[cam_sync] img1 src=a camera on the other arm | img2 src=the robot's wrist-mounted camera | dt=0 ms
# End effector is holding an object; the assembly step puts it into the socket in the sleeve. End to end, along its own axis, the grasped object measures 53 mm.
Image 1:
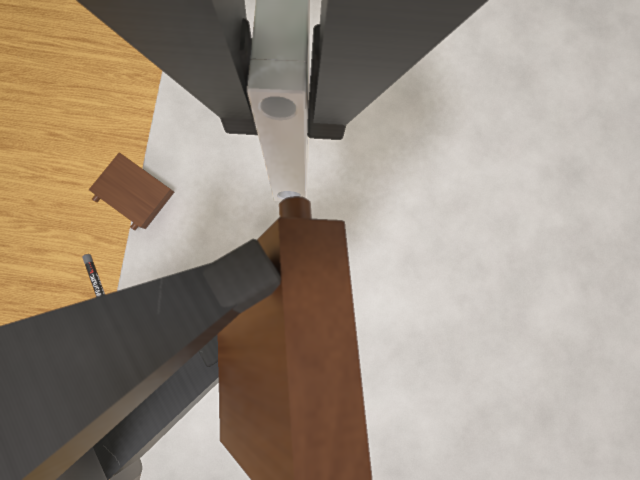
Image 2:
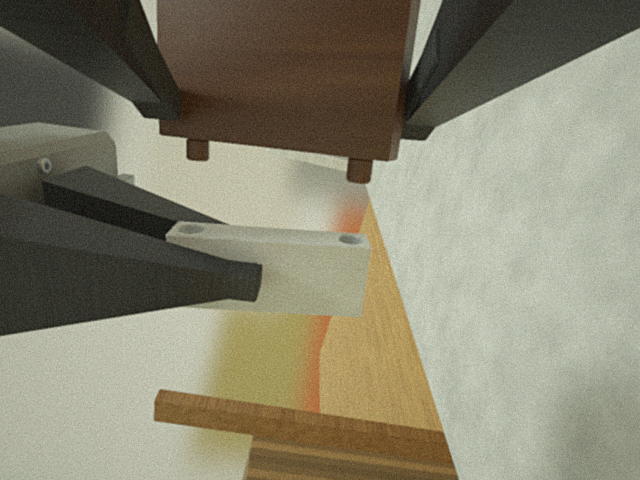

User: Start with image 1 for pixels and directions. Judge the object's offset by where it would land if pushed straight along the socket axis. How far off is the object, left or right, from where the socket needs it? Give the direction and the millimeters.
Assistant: 4.7 mm left
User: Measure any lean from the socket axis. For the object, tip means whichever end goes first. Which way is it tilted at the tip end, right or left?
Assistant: left
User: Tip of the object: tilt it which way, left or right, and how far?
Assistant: 6.7° to the right
